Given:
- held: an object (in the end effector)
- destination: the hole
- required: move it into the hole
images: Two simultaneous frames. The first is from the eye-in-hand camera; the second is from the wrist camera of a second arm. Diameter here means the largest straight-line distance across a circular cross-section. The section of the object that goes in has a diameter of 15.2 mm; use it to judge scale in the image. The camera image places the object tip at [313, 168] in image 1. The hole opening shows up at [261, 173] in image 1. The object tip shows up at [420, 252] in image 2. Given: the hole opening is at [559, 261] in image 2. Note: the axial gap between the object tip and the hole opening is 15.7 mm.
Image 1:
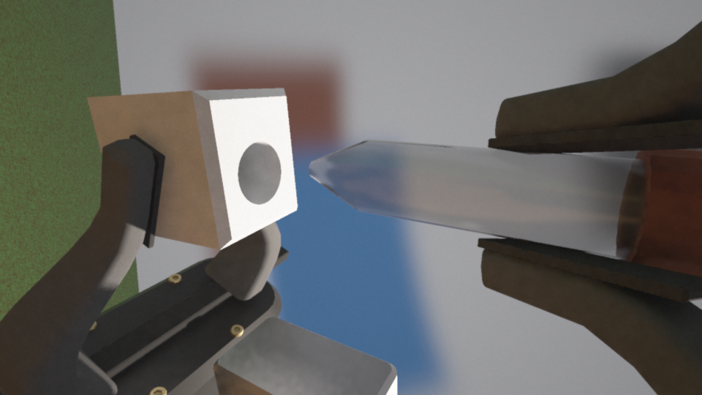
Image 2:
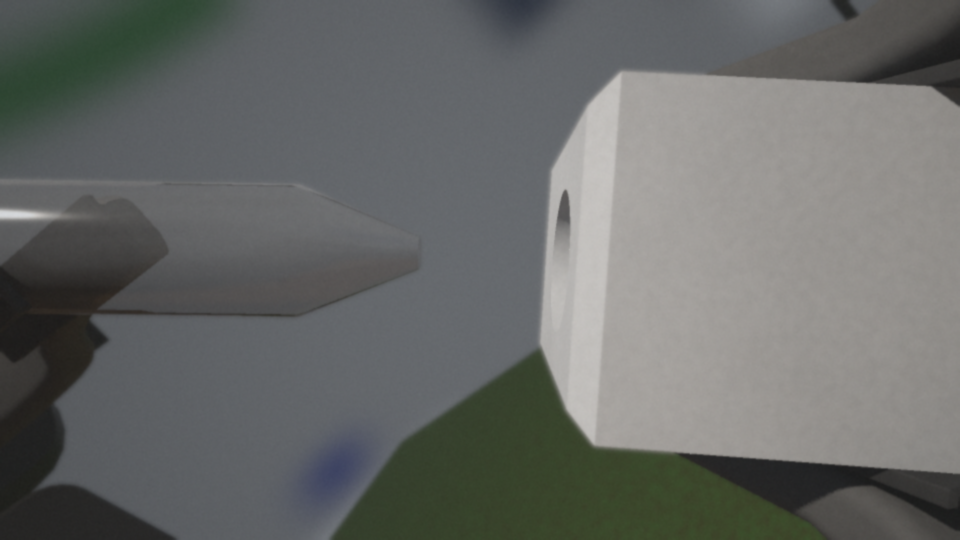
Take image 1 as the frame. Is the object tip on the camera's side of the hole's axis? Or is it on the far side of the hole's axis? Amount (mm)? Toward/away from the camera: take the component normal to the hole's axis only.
0.5 mm to the camera's side
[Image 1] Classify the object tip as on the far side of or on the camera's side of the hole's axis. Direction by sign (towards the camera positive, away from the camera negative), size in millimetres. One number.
+0.5
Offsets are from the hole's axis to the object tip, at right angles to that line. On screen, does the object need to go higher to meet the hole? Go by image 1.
No
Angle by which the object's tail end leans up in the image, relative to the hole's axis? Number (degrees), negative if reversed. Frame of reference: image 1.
-3
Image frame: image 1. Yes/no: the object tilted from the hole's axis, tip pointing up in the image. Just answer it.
yes
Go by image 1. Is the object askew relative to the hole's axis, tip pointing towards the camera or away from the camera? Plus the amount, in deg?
2 degrees away
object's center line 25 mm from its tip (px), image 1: [418, 182]
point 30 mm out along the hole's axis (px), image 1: [371, 181]
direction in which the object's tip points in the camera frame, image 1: [-0.87, -0.14, 0.47]
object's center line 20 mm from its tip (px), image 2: [244, 250]
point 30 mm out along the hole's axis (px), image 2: [289, 244]
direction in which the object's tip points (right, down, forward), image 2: [1.00, 0.01, 0.01]
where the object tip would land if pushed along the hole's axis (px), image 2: [557, 261]
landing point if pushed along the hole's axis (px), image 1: [260, 165]
